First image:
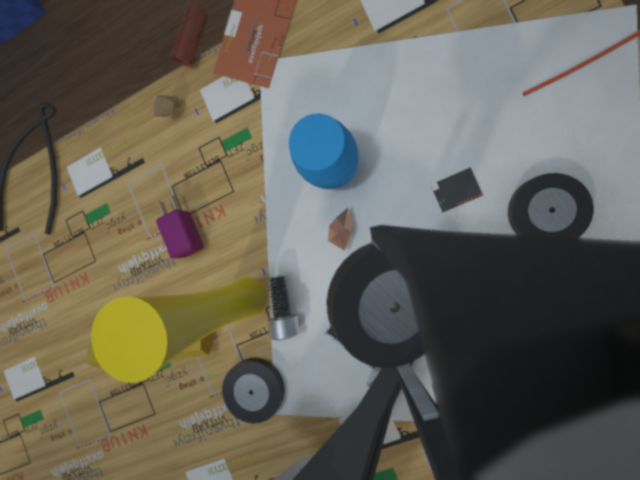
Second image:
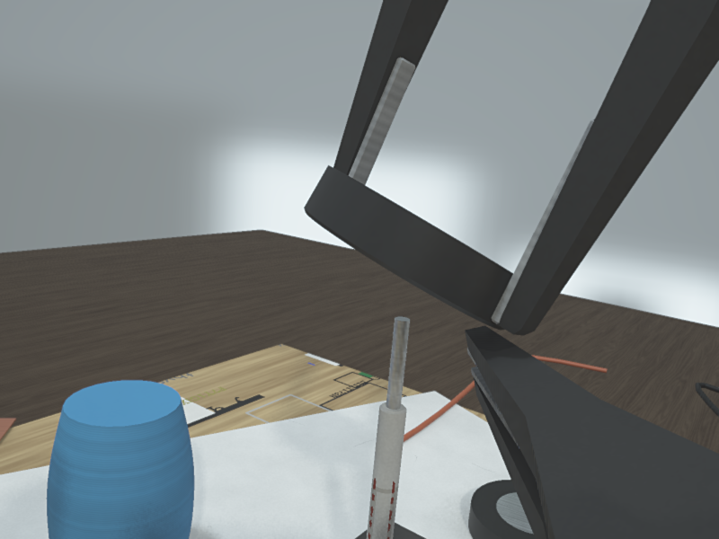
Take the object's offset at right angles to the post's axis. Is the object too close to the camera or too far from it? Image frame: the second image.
Too close
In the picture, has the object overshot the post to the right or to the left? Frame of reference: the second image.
It has overshot to the left.
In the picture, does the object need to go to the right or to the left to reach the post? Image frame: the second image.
It needs to go to the right.
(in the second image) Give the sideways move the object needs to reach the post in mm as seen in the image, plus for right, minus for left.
+0.9 mm
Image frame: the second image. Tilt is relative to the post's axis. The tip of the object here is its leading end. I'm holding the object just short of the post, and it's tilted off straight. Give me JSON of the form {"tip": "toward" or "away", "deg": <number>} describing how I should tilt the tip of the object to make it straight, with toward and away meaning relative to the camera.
{"tip": "away", "deg": 7.5}
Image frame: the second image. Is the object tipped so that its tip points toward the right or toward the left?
Its tip points toward the left.
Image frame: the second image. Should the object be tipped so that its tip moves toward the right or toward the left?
Its tip should move toward the right.
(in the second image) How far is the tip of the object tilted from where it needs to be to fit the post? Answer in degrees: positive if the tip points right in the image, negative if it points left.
-25.0°
